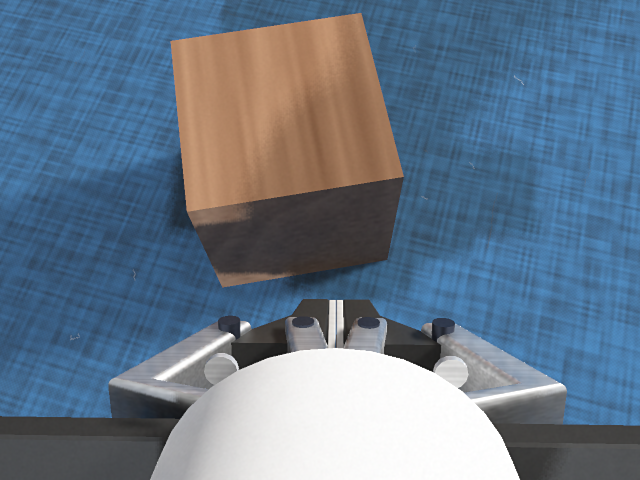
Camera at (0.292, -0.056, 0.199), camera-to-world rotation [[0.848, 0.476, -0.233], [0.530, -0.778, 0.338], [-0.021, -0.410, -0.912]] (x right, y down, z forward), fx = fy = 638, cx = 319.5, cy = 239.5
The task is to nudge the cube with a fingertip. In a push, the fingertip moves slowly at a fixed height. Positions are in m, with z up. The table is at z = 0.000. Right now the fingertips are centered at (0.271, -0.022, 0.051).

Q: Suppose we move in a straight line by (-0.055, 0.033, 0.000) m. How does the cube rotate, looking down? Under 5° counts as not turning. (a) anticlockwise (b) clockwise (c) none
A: b

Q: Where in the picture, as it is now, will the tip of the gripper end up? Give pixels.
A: (226, 139)
